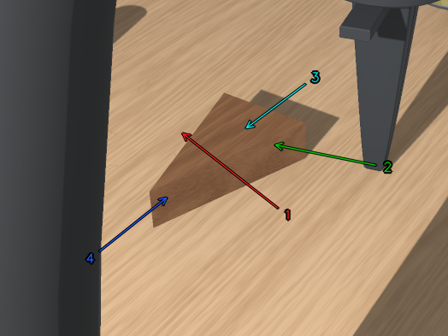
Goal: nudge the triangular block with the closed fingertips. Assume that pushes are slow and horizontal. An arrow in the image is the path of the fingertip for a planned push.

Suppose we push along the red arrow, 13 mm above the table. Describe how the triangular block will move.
It slides, and turns clockwise by about 60° (seen from above).
